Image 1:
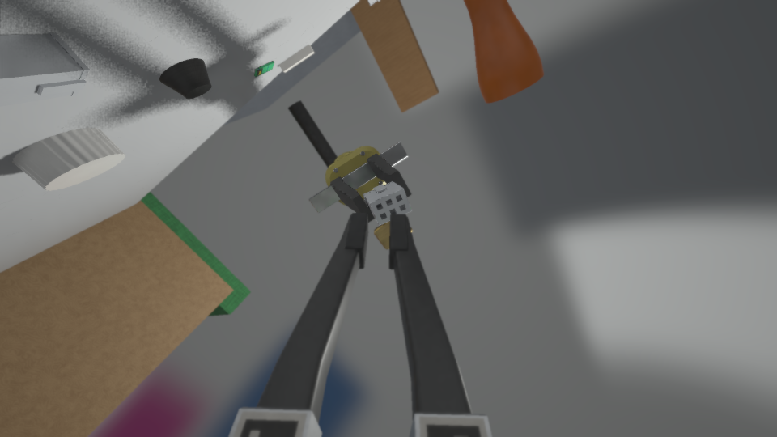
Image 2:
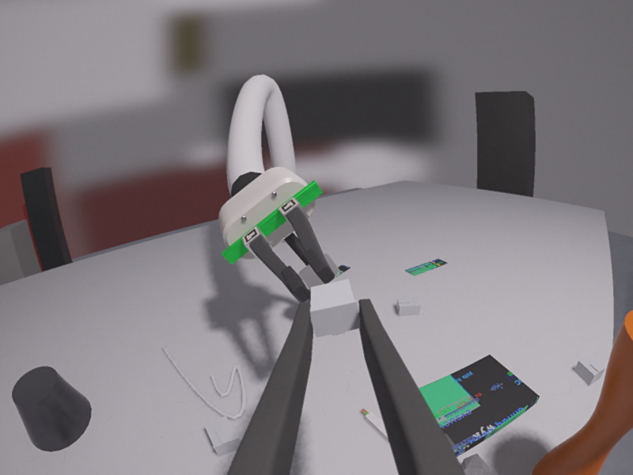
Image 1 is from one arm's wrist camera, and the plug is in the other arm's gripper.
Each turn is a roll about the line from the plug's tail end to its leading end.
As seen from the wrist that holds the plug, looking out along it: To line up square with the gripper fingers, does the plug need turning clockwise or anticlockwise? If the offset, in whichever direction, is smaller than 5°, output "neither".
clockwise

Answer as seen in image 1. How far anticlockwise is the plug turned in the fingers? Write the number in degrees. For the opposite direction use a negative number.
-8.7

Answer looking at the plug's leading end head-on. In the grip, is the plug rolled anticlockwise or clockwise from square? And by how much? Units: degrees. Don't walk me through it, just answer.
8.7° clockwise
